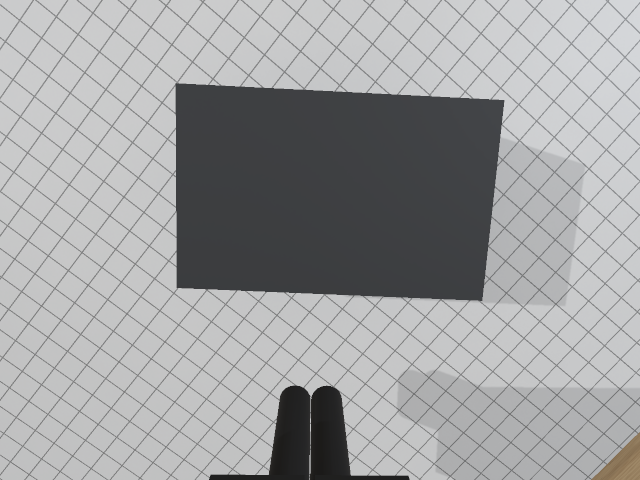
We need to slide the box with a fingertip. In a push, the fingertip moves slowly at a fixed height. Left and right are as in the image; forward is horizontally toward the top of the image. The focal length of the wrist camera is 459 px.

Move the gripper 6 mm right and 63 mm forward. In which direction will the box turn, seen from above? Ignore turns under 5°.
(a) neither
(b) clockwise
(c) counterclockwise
a

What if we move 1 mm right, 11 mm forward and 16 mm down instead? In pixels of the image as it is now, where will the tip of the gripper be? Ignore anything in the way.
[313, 357]

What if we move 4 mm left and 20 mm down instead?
[299, 384]

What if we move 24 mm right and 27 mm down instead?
[377, 374]

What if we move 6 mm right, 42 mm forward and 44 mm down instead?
[326, 249]
